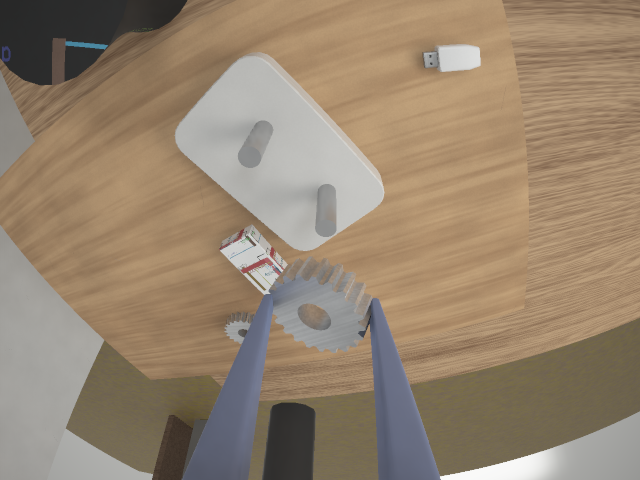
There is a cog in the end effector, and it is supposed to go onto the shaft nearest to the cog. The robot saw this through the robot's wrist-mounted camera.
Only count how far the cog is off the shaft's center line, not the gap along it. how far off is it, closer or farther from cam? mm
closer, 5 mm
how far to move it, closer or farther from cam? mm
farther, 5 mm
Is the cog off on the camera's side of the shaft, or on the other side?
the camera's side
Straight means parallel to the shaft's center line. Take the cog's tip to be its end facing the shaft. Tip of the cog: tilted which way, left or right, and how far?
20° to the right
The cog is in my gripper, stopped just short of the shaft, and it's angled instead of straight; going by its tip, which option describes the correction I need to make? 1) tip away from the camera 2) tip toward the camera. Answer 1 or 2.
2
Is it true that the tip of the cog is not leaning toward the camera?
Yes
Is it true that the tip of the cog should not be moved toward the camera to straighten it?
No
